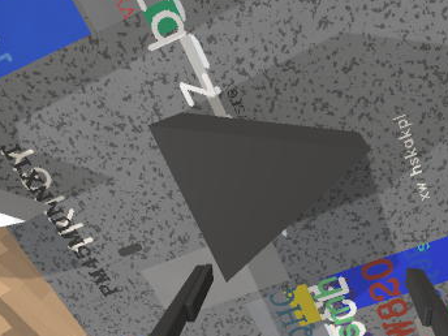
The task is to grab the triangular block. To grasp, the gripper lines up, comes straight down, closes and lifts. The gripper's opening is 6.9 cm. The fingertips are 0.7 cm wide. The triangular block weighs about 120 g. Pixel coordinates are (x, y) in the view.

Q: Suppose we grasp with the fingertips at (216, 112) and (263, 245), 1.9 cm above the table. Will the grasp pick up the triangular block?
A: Yes
